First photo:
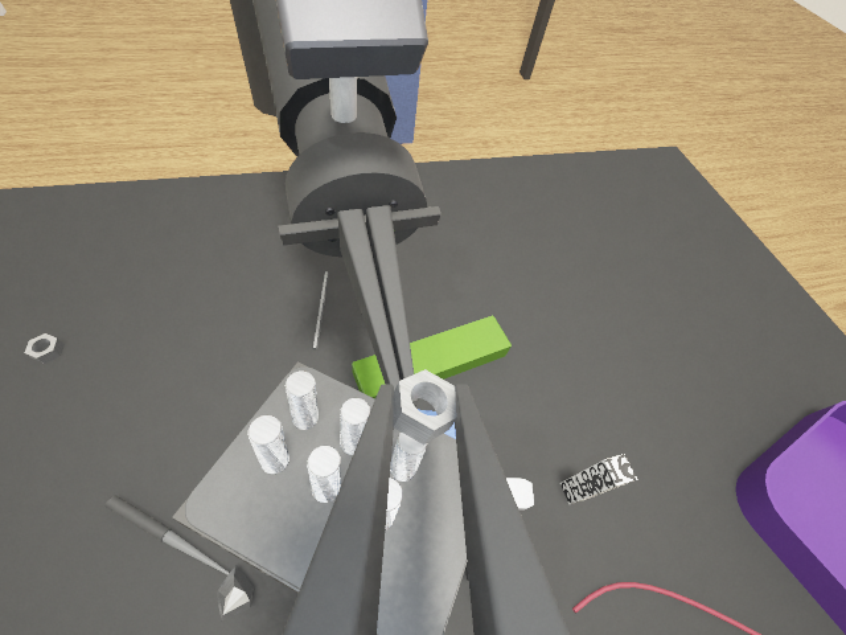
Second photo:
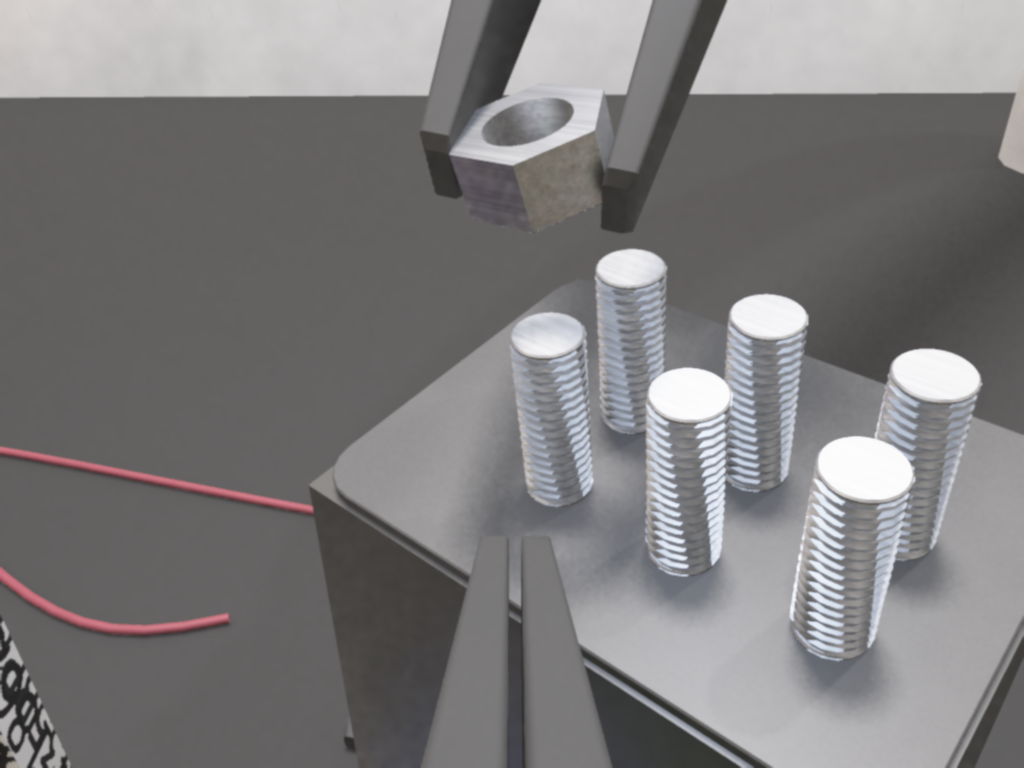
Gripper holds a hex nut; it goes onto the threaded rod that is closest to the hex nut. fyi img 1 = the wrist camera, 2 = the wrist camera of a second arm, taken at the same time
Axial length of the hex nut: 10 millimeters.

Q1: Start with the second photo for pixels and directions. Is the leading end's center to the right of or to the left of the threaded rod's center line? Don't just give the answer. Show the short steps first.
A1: Leading end at (545, 188), threaded rod at (547, 333)
Gap along the axis ≈ 23.9 mm
Pushed straight on, it lands at (556, 329)
Its miss has a component of 9.3 px to the right
Scale that way ≈ 6.54 px/mm
Offset = 9.3 / 6.54 = 1.4 mm
Answer: right
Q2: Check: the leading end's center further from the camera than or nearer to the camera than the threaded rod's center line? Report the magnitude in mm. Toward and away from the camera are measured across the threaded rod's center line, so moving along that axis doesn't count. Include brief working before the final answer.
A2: The second photo: leading end at (545, 188), threaded rod at (547, 333)
The first photo: leading end at (419, 414), threaded rod at (413, 439)
Let g be the gap along the axis, d the offset away from the second photo's camera, and s the offset to the right in the second photo
s ≈ 1.4 mm
In the second photo it looks 19.7 mm out along the axis: 0.81 g + 0.59 d = 19.7
In the first photo it looks 8.4 mm out along the axis: 0.4 g - 0.75 d - 0.52 s = 8.4
Solving: g = 23.9 mm, d = 0.6 mm
Answer: 0.6 mm further
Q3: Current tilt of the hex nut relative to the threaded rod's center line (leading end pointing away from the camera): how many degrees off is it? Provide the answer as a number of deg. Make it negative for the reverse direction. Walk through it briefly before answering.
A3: Leading end at (545, 188)
10 mm back along its center line: (527, 122)
If it were straight, that would be at (540, 119)
The difference has a component of 0.8 px nearer to the camera
At about 3.19 px/mm, that's 0.8 / 3.19 = 0.3 mm
Its back end leans asin(0.3 / 10) = 2° that way, so its leading end points further from the camera
Answer: +2
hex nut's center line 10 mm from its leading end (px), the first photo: (429, 398)
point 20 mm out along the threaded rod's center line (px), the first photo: (421, 416)
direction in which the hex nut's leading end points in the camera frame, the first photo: [-0.31, 0.66, 0.68]
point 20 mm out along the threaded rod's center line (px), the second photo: (537, 217)
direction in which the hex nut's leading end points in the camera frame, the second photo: [0.26, 0.73, 0.63]
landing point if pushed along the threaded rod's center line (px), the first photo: (410, 442)
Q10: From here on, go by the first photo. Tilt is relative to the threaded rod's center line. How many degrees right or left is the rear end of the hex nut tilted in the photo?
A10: 8° right.
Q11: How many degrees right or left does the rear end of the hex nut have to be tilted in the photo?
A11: 8° left.
